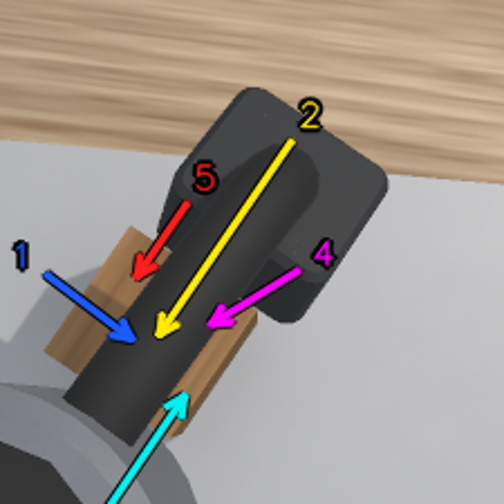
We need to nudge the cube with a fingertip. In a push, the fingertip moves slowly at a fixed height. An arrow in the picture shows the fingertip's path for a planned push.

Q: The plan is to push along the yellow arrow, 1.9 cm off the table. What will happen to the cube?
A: It slides along with almost no turn.
